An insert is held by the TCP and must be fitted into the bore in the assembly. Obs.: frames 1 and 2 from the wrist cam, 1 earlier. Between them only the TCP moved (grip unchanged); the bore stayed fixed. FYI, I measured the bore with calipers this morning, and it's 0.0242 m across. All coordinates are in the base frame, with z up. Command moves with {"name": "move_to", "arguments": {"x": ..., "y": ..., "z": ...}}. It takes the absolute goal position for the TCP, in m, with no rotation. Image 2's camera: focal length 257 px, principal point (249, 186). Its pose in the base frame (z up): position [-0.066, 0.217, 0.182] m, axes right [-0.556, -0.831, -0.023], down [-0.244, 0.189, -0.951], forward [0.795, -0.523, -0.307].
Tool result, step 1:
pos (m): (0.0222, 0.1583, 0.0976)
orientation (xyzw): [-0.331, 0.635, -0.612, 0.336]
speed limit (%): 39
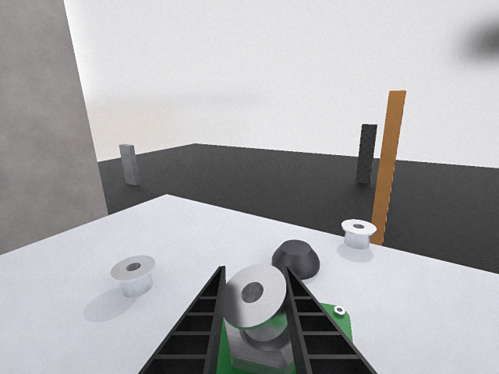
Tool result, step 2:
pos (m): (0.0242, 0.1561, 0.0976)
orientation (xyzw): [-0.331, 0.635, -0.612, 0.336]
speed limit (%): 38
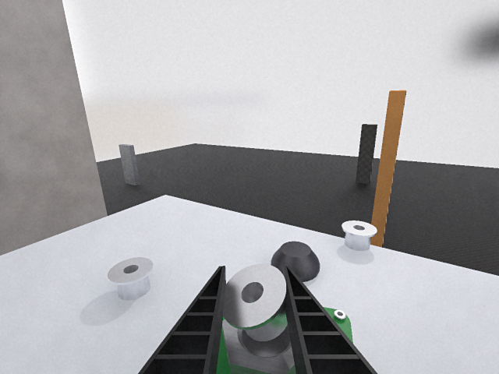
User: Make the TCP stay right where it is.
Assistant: {"name": "move_to", "arguments": {"x": 0.0242, "y": 0.1561, "z": 0.0976}}
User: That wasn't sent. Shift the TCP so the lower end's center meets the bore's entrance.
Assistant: {"name": "move_to", "arguments": {"x": 0.0222, "y": 0.1577, "z": 0.0910}}
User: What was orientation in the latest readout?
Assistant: [-0.331, 0.635, -0.612, 0.336]
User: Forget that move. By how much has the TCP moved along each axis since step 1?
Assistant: (0.0020, -0.0022, 0.0000)
